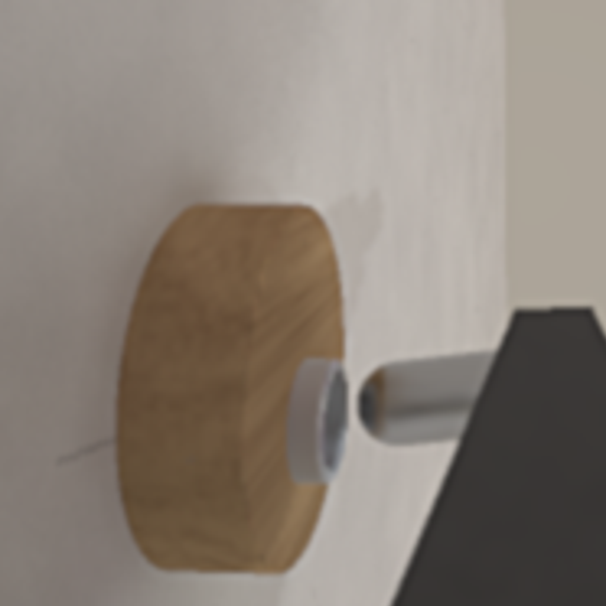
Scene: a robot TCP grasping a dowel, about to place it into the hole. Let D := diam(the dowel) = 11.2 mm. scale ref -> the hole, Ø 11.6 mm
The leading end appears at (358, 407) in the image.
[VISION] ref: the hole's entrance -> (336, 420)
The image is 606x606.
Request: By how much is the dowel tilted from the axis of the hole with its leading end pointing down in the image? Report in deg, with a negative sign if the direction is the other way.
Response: 7
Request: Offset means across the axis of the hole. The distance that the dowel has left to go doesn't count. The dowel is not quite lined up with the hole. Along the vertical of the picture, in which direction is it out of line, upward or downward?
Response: Upward
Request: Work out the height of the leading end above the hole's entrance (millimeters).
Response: 2
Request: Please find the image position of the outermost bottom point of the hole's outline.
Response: (332, 467)
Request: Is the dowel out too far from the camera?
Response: Yes
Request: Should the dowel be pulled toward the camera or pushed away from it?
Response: pulled
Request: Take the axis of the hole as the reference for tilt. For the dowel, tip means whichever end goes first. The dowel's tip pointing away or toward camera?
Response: away
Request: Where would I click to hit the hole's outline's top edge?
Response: (339, 375)
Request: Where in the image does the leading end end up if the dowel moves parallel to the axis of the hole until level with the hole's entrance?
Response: (344, 407)
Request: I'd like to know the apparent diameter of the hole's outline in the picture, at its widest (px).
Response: 93
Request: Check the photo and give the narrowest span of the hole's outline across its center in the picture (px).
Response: 21
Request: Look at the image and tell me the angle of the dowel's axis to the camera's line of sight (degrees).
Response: 75
